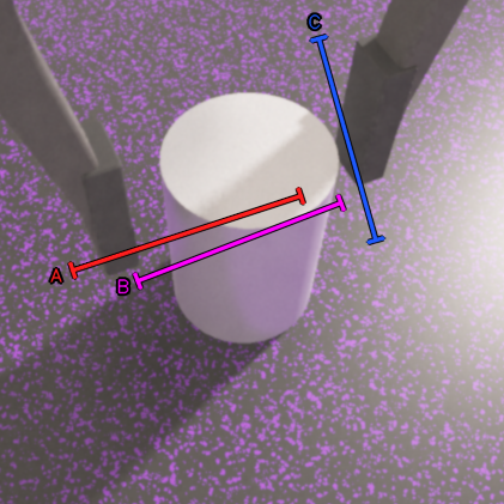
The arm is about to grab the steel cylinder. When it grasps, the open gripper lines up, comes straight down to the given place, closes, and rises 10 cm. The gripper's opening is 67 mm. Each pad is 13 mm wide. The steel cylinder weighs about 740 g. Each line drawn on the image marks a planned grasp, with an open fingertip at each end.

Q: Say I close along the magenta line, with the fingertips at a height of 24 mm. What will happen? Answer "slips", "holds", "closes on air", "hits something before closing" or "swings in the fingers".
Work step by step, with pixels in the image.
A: Open fingertips: (137, 280) and (340, 202)
Way in: clear.
The fingers overlap it by 37 mm from their tips.
Width at the pads: 44 mm
Once gripped, the pads press on it head-on.
Weight: about 740 g
Center of mass: (245, 226), 1 mm horizontally from the middle of where it's gripped
The pads can hold that.
Answer: holds
